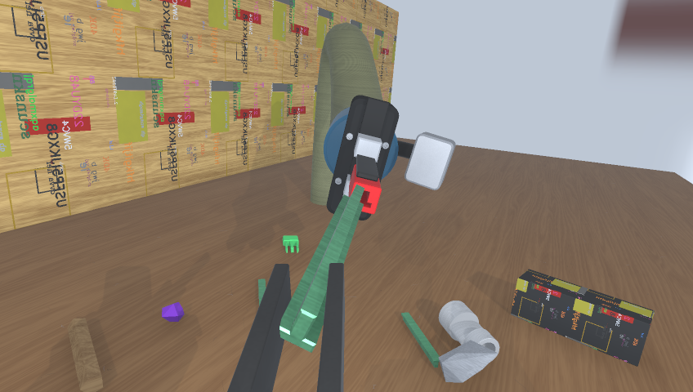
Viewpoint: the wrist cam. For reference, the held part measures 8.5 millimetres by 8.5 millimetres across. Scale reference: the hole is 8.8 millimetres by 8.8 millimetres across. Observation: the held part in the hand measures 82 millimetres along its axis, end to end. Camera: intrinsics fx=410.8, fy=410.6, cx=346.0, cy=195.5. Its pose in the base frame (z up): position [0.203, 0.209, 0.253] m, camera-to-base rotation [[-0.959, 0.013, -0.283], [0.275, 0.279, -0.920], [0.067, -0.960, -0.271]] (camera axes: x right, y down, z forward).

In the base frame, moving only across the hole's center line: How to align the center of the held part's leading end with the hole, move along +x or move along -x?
-x
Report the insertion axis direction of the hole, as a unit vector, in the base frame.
[-0.29, -0.96, 0.03]
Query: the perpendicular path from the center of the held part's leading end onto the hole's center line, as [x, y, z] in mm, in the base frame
[-5.9, 1.3, -19.6]
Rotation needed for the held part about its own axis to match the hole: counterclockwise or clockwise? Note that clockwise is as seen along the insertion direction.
Counterclockwise
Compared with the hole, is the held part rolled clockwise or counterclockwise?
Clockwise
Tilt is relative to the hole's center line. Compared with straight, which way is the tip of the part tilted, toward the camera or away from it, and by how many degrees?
Toward the camera, 2°
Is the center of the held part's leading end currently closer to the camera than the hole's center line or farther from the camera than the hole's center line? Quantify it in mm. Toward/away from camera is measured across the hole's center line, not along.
Closer, 20 mm
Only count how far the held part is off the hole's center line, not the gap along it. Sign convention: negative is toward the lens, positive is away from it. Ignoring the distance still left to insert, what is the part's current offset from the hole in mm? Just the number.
-20
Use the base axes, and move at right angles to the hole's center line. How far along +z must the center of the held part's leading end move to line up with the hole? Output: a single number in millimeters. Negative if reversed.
-20
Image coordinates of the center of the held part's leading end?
(356, 195)
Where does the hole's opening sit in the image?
(364, 198)
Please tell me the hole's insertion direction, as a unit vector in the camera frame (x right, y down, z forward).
[0.02, -0.30, 0.95]
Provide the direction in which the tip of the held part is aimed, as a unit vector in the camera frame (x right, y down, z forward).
[0.16, -0.32, 0.93]
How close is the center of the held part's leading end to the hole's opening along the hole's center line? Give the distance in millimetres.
58 mm
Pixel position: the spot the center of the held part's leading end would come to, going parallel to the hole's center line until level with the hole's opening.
(356, 161)
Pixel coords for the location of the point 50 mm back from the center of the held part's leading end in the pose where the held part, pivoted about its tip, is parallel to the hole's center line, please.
(356, 250)
